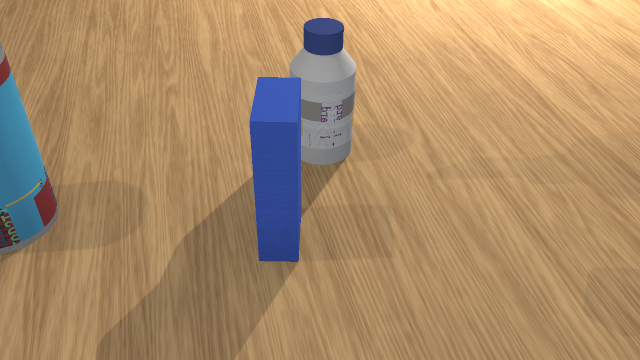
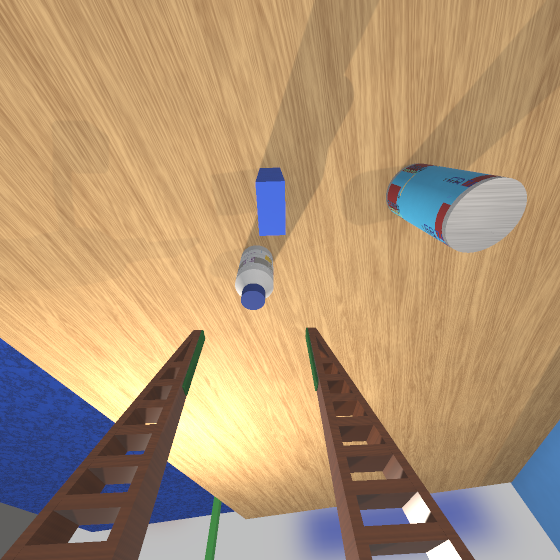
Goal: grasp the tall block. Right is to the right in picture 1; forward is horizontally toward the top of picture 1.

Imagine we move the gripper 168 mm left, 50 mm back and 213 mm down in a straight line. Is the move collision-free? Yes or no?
No
